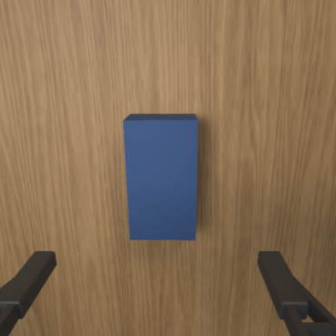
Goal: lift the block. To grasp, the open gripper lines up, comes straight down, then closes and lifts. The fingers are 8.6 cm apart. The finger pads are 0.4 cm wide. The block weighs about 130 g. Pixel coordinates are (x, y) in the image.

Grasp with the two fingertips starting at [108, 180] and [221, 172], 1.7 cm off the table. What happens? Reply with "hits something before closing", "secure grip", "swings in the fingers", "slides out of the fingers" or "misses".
secure grip
